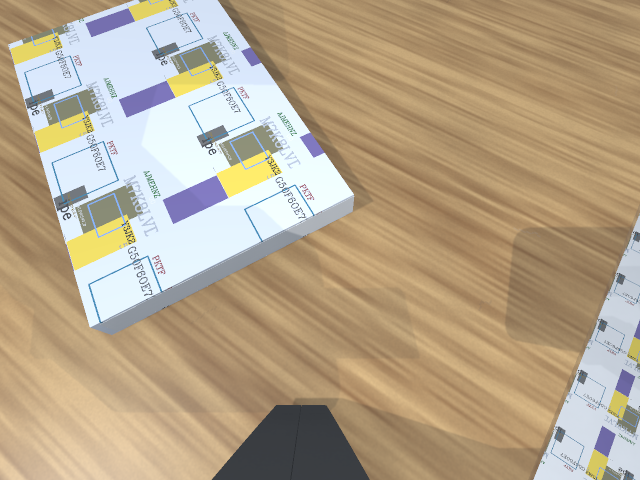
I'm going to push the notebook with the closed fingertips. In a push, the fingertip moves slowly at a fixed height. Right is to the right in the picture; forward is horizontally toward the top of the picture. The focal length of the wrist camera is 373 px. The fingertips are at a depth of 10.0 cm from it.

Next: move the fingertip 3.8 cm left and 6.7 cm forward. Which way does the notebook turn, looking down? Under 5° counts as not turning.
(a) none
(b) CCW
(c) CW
a
